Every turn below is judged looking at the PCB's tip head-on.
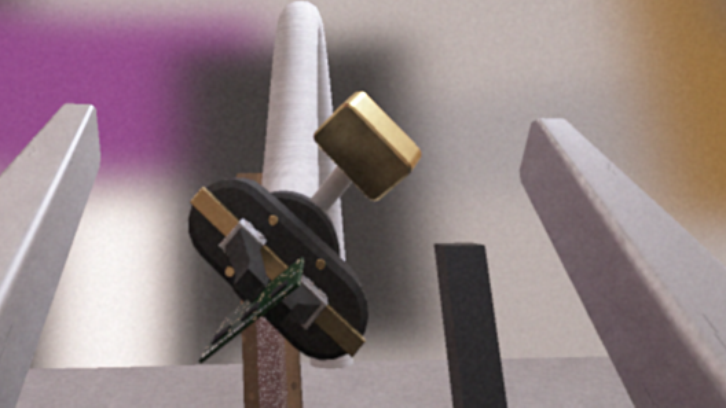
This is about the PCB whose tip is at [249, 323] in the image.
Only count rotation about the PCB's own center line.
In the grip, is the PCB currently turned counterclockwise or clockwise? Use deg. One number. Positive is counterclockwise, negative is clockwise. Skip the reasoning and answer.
-12
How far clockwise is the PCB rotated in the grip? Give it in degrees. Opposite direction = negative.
12
